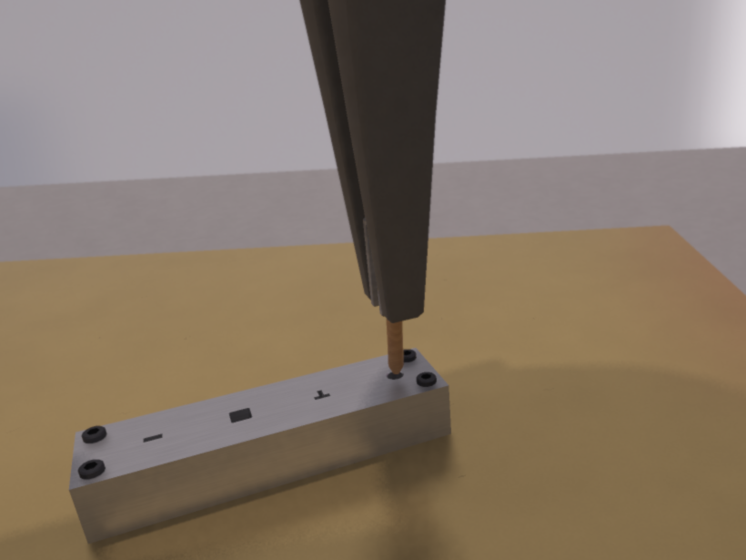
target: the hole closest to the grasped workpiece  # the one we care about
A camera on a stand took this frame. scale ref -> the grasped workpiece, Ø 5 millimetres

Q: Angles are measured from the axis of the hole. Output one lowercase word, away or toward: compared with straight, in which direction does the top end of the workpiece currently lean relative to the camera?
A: toward
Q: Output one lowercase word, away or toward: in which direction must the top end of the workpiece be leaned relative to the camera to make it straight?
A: away
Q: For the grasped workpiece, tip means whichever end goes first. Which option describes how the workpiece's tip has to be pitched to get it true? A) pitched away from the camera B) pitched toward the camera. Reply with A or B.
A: B
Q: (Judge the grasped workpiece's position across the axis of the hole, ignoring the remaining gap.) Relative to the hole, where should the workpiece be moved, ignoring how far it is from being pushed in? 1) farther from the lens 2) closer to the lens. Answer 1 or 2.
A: 1
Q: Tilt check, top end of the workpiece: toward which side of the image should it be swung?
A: Left
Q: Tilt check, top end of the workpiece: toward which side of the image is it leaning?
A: Right
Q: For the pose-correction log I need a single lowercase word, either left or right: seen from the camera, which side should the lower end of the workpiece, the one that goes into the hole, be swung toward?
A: right
